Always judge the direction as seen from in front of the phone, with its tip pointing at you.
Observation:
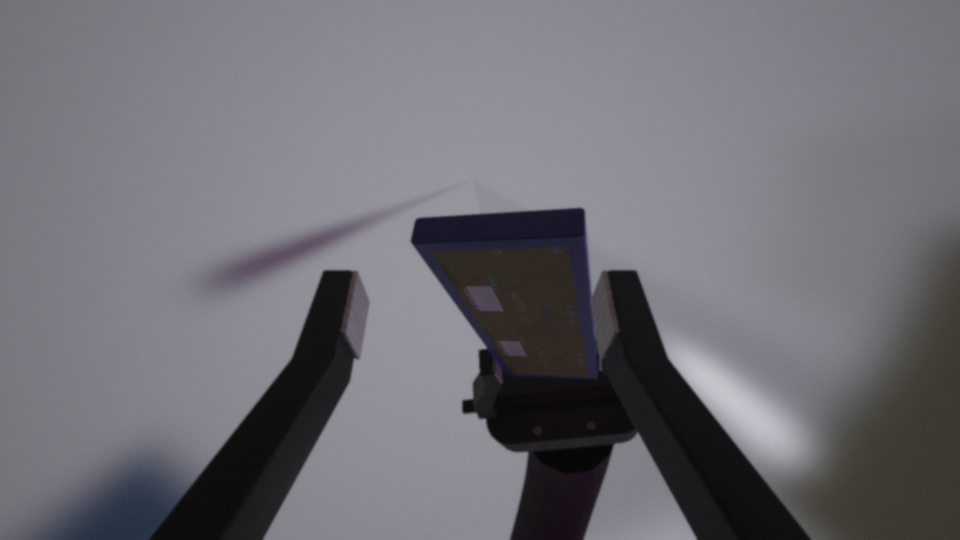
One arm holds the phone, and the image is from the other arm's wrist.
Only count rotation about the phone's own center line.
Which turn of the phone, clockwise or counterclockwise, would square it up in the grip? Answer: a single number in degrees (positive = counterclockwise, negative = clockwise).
10

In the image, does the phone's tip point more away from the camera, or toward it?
Toward

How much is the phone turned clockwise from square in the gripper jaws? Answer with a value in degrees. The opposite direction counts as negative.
10
